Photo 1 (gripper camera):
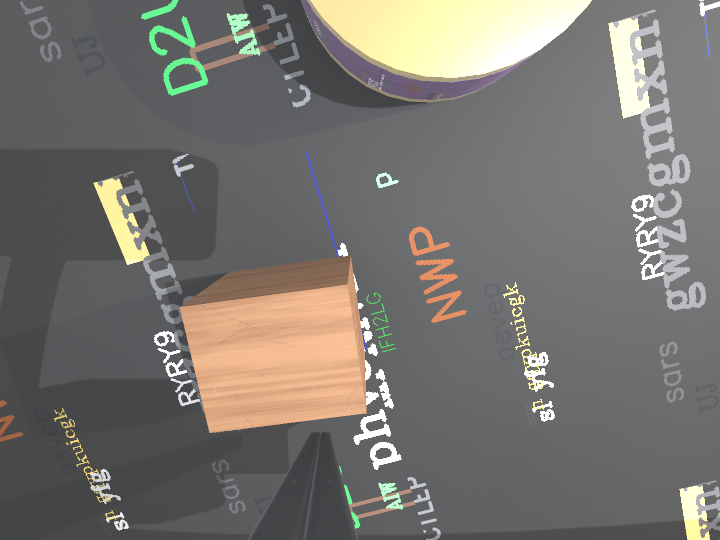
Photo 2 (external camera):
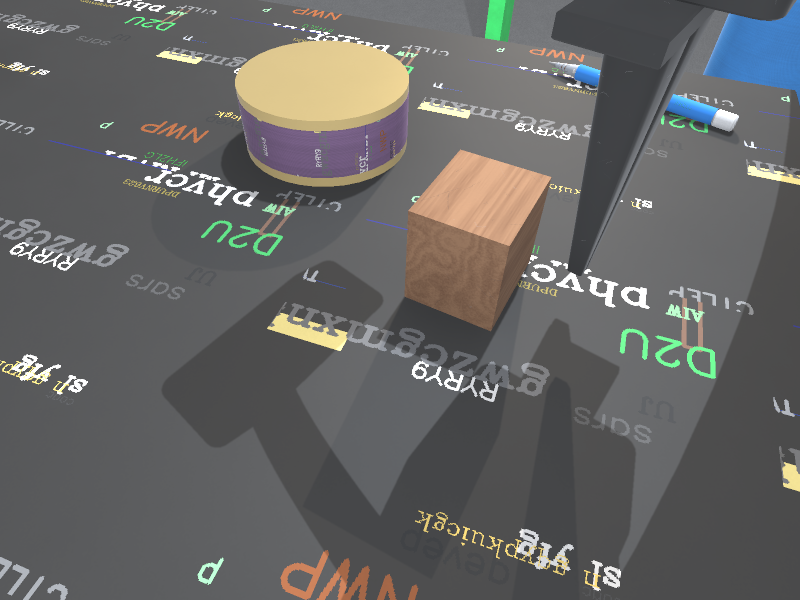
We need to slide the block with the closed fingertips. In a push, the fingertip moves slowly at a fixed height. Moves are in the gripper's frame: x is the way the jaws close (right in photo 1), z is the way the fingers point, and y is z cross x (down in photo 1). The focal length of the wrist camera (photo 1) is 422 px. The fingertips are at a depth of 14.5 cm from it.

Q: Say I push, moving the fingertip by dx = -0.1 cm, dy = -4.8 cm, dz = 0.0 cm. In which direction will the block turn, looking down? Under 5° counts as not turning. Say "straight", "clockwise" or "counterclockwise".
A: counterclockwise
